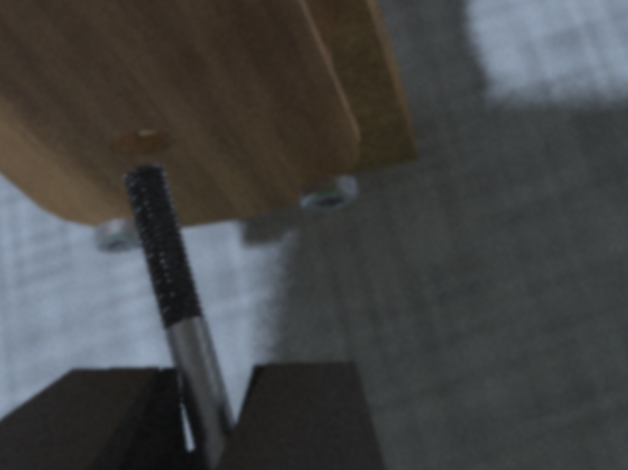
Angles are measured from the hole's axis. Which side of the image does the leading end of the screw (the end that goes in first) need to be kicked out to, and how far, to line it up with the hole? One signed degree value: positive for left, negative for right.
-11.4°
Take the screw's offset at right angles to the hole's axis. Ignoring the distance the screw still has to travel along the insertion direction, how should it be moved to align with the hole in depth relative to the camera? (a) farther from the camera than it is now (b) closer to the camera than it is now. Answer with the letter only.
a
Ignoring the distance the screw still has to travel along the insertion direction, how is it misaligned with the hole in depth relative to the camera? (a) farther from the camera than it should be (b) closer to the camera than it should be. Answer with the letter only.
b
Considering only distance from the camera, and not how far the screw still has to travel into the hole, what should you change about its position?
Move it farther from the camera
